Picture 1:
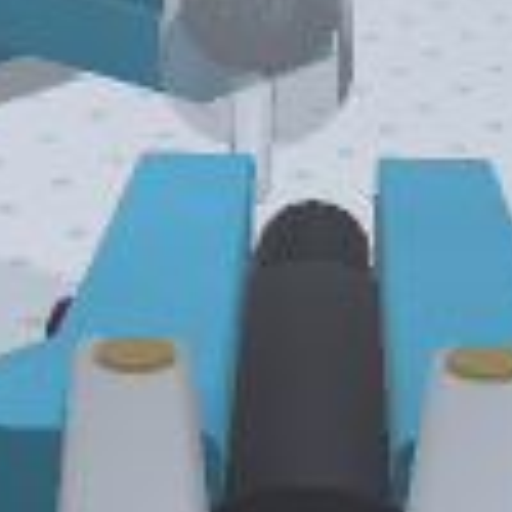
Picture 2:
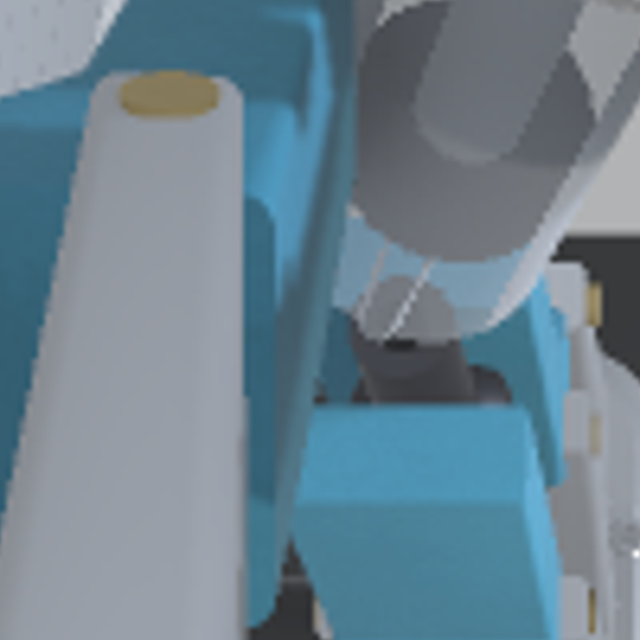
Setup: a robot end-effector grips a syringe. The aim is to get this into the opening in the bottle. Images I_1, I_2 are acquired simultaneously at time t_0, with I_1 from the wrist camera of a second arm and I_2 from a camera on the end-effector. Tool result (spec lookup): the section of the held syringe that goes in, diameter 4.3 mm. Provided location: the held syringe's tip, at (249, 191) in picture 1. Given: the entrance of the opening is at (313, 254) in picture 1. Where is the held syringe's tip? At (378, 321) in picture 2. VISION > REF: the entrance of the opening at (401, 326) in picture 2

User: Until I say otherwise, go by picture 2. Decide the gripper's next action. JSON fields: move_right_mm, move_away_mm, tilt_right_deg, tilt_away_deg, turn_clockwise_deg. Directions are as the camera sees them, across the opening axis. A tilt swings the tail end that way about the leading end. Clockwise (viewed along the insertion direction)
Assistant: {"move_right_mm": 1.7, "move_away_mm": 5.6, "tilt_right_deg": -15, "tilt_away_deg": 6, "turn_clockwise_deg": 0}
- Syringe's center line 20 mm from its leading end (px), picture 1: (255, 77)
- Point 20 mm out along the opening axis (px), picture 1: (315, 181)
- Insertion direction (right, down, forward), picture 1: [-0.01, 0.36, -0.93]
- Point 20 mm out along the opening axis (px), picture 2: (372, 234)
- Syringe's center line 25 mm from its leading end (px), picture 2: (429, 203)
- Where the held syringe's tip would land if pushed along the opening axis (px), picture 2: (400, 388)
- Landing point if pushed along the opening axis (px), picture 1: (242, 250)
